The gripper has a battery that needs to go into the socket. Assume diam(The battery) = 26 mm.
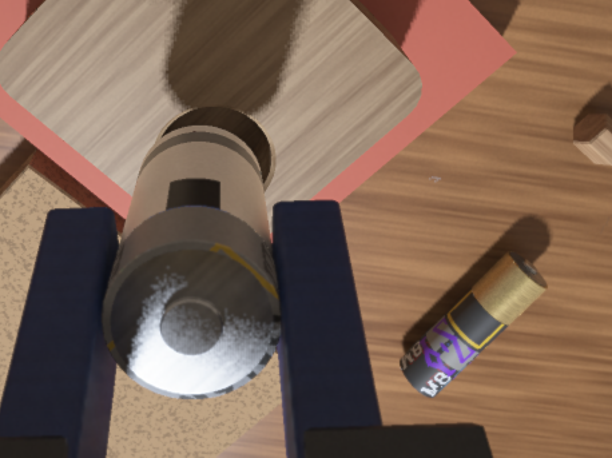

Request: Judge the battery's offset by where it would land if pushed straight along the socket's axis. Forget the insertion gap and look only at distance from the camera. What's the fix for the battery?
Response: Move it away from the camera.
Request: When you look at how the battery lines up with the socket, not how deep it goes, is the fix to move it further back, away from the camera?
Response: Yes
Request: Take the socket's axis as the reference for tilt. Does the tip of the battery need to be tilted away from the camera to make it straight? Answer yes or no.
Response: no
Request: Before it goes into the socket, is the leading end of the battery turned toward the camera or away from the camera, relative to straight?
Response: away
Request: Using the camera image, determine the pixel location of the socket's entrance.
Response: (214, 161)
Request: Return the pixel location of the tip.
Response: (200, 183)
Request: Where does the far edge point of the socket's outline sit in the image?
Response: (212, 211)
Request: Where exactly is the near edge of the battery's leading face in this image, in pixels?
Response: (202, 124)
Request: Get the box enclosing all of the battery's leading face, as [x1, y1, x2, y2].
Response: [138, 125, 261, 239]
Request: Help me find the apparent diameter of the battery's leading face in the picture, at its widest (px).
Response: 124
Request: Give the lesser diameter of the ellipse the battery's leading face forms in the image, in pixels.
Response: 114
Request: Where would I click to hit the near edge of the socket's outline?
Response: (215, 108)
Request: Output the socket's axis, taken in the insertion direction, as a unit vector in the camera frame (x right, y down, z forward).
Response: [-0.01, -0.34, 0.94]
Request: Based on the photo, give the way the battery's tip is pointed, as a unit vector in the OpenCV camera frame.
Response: [-0.01, -0.24, 0.97]
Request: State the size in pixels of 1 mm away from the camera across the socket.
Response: 3.8
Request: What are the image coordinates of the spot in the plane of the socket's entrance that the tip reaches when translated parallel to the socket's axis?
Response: (202, 146)
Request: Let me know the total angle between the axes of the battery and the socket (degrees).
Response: 6
